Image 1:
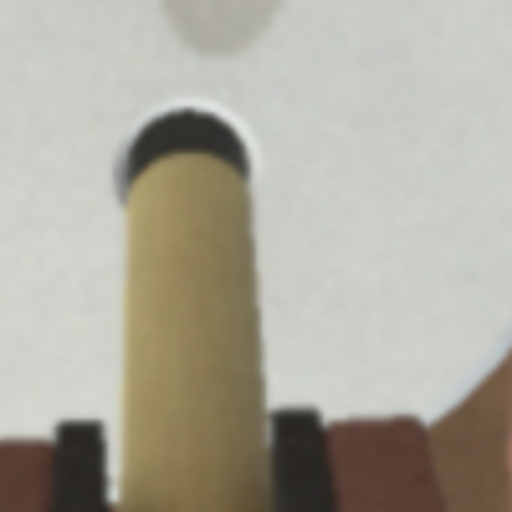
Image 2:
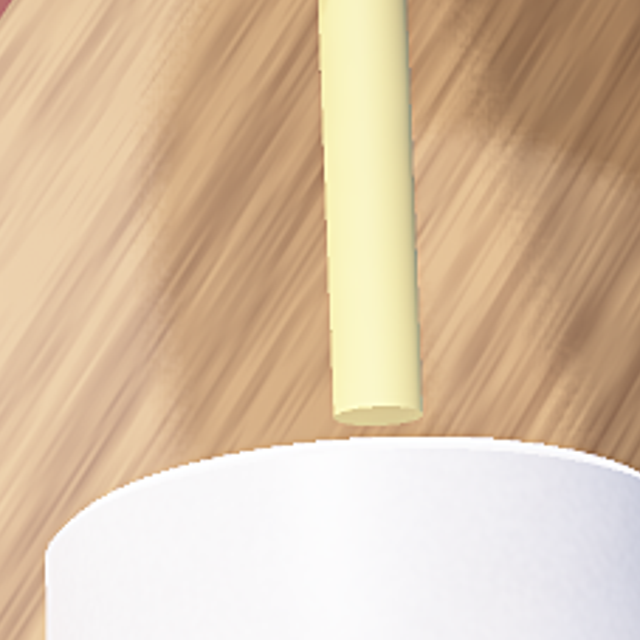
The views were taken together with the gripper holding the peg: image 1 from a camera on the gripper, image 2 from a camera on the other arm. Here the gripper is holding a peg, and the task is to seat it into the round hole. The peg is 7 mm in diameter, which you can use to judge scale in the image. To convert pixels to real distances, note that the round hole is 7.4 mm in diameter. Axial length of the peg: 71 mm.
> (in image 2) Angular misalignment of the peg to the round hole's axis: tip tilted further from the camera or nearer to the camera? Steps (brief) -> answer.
Tip at [378, 416]
30 mm back along its center line: [363, 37]
If it were straight, that would be at [357, 68]
The difference has a component of 35.1 px nearer to the camera
At about 7.5 px/mm, that's 35.1 / 7.5 = 4.7 mm
Its rear end leans asin(4.7 / 30) = 9° that way, so its tip points further from the camera
Final answer: further
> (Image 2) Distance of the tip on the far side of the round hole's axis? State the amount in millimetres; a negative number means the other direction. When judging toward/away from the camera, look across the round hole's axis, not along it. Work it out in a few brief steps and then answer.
Image 2: tip at [378, 416], round hole at [386, 528]
Image 1: tip at [189, 212], round hole at [188, 173]
Let g be the gap along the axis, d the offset away from image 2's camera, and s the offset to the right in image 2
s ≈ -0.1 mm
In image 2 it looks 8.8 mm out along the axis: 0.96 g - 0.3 d = 8.8
In image 1 it looks 2.1 mm out along the axis: 0.22 g - 0.94 d + 0.27 s = 2.1
Solving: g = 9.1 mm, d = -0.1 mm
Final answer: -0.1
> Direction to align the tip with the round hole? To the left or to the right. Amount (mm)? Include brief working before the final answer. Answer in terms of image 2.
Tip at [378, 416], round hole at [386, 528]
Gap along the axis ≈ 9.2 mm
Pushed straight in, it lands at [385, 528]
Its miss has a component of 0.8 px to the left
Scale that way ≈ 12.86 px/mm
Offset = 0.8 / 12.86 = 0.1 mm
Final answer: 0.1 mm right
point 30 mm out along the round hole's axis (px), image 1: [199, 311]
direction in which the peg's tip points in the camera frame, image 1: [0.00, -0.51, 0.86]
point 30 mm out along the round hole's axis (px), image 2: [364, 172]
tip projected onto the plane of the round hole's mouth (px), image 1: [186, 175]
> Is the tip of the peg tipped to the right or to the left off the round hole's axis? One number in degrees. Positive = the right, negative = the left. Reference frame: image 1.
0
